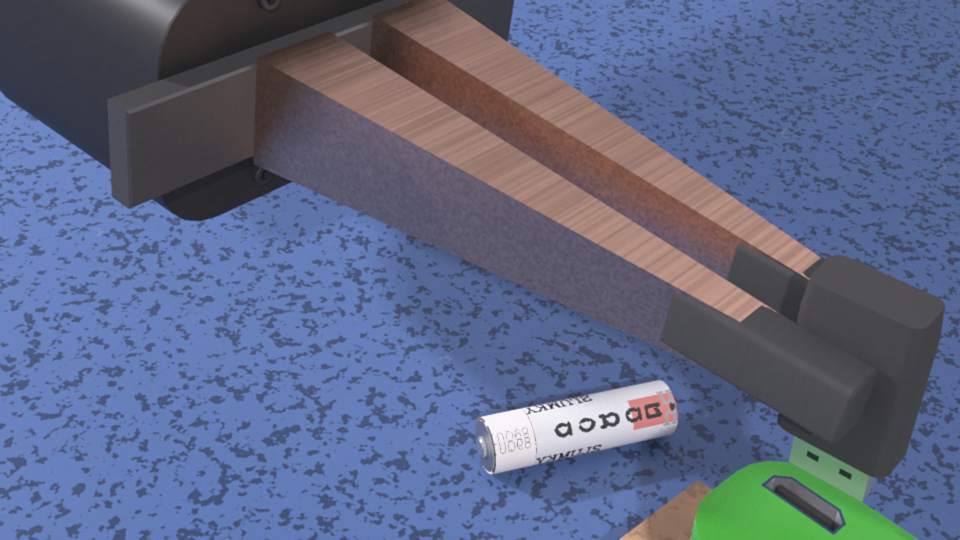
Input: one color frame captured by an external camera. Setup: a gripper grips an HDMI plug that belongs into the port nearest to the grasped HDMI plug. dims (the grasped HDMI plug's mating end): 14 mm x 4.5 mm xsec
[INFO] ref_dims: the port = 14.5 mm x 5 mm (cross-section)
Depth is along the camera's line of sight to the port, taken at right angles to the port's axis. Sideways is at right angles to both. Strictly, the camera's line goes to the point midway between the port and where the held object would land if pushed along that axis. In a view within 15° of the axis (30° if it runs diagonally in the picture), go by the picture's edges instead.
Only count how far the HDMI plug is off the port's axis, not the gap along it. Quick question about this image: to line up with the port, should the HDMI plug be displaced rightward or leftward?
It should be displaced leftward.
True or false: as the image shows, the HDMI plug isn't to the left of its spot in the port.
True
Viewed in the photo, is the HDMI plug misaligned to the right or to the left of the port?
Right
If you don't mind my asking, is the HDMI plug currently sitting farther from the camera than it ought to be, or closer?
closer
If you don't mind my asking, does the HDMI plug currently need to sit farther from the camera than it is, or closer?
farther
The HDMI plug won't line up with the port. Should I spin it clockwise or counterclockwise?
Spin it 6° clockwise.
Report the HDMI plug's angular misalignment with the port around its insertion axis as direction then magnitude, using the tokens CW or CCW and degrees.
CCW 6
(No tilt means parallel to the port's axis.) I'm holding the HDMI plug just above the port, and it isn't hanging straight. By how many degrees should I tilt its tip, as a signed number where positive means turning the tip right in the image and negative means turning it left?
-2°
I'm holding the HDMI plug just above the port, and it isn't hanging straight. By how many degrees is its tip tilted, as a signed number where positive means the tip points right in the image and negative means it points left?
2°
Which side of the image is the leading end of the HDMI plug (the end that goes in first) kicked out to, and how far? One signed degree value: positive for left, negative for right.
-2°
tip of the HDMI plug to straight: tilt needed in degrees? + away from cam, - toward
-3°
